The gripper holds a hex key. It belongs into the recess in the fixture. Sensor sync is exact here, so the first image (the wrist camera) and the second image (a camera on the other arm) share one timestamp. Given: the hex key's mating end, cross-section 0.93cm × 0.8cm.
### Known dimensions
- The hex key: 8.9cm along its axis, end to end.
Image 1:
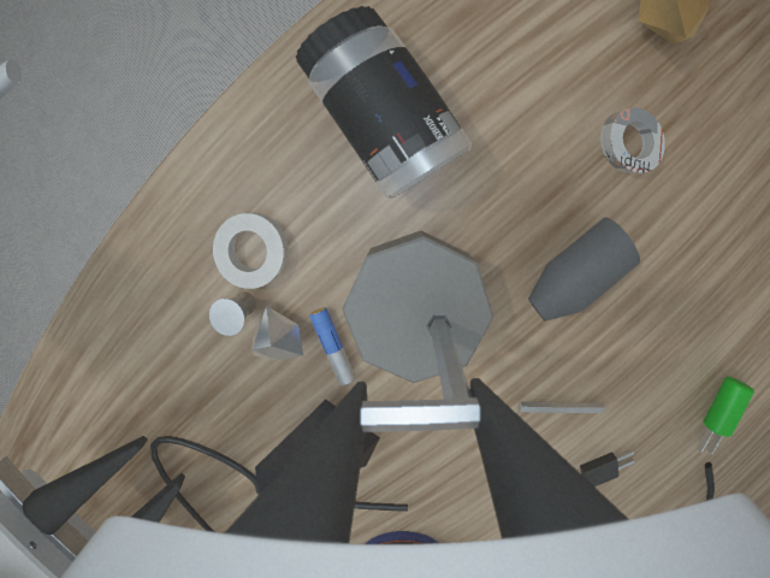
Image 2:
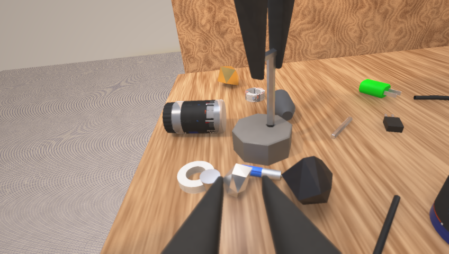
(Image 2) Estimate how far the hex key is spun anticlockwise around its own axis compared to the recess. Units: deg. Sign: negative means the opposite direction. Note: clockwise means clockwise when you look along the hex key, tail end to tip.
4.8
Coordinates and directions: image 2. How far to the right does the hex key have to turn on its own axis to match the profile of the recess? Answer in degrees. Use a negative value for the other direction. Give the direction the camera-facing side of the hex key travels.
-4.8
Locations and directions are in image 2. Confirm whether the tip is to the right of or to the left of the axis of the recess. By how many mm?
0.1 mm right
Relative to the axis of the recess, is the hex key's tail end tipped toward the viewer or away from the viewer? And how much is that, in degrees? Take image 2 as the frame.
0.2 degrees away
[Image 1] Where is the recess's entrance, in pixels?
(438, 326)
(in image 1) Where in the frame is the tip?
(439, 326)
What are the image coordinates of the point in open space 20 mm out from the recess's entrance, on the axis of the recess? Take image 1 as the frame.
(442, 340)
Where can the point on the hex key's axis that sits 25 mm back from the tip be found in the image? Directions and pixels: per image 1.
(444, 345)
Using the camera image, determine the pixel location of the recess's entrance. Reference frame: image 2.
(270, 124)
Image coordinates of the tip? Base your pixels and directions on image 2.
(270, 123)
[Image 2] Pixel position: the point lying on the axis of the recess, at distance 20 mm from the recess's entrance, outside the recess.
(270, 110)
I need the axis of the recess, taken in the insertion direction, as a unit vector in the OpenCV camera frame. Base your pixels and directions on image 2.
[0.10, 0.85, 0.52]
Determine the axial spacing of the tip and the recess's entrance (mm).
1.3
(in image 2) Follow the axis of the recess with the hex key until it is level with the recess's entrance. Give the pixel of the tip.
(270, 124)
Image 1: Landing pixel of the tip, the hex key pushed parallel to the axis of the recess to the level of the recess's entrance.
(439, 326)
